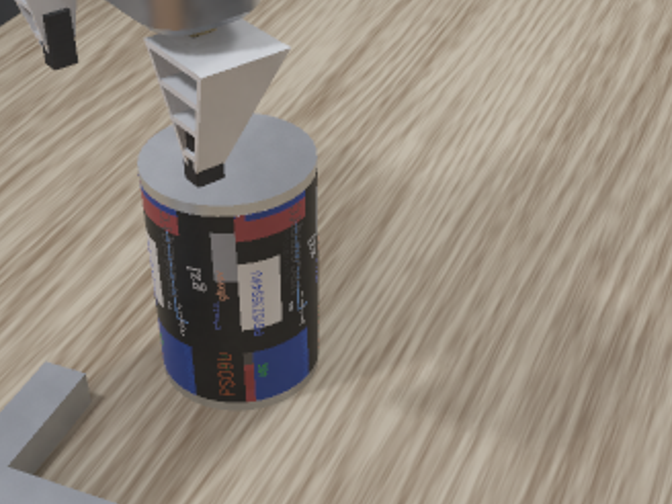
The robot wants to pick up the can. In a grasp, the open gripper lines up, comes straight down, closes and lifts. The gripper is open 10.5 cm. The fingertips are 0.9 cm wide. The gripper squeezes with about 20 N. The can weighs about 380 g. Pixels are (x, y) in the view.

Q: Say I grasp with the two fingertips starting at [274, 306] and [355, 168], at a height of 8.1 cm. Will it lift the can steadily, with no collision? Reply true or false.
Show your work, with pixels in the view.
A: Way in: clear.
The fingers overlap it by 2.9 cm from their tips.
They meet a corner or a slope.
That's too steep for friction to hold.
Answer: false
